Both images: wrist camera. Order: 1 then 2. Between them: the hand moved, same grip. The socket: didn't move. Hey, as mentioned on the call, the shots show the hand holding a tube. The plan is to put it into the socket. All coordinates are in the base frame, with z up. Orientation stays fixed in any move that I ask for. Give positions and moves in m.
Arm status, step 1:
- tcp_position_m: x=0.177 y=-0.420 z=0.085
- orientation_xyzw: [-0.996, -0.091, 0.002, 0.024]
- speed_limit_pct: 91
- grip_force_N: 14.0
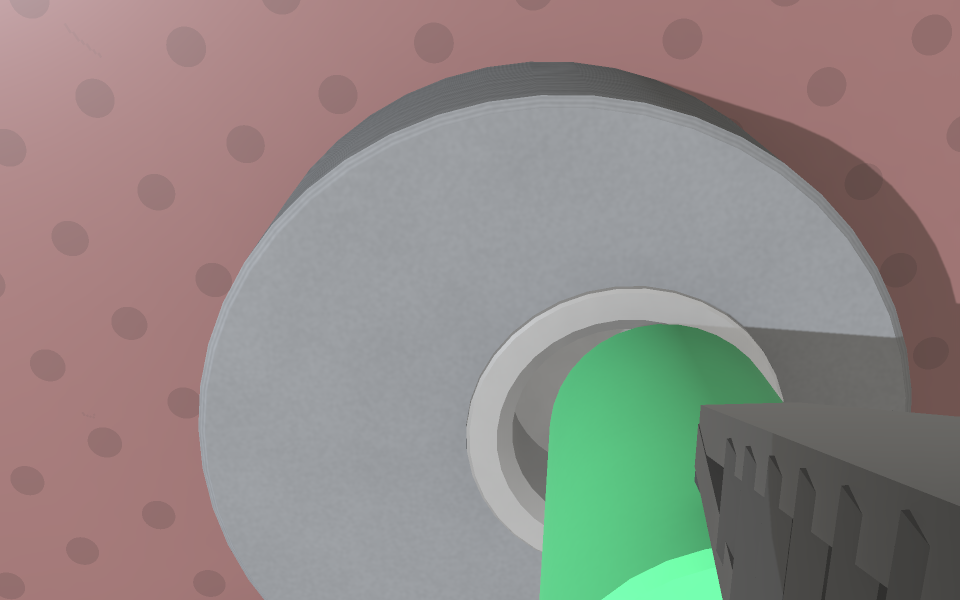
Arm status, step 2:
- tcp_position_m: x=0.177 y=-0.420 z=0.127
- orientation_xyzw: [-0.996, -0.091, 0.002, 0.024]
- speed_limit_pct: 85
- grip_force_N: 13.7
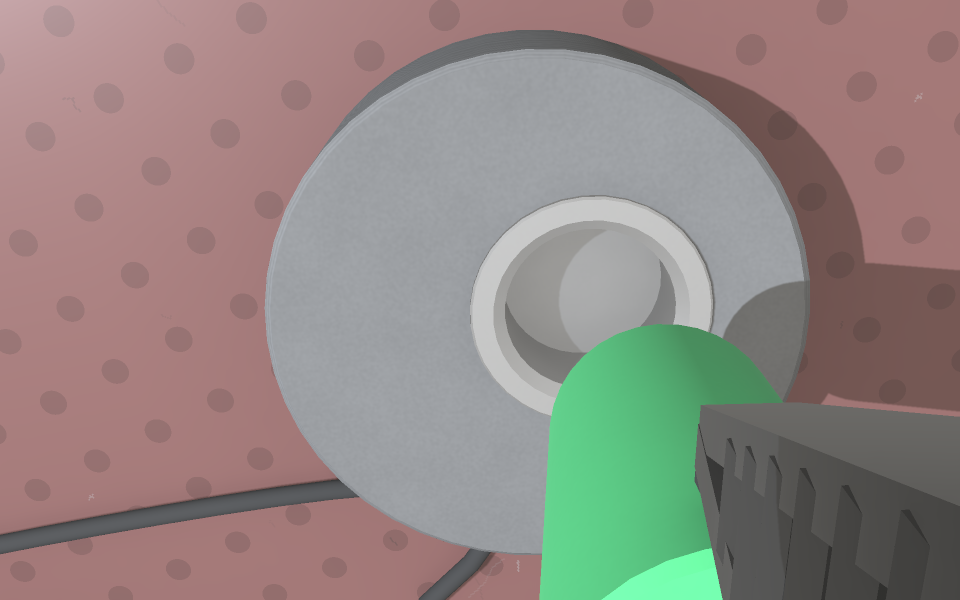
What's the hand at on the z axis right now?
0.127
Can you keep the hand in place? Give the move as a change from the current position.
x=0.000 y=0.000 z=0.000
